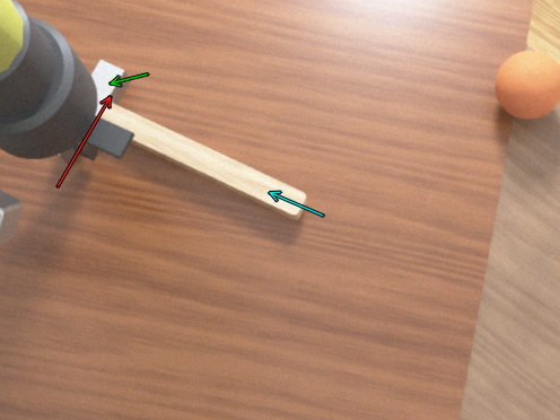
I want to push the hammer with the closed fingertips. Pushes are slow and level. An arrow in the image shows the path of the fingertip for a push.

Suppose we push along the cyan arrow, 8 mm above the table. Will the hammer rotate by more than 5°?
No
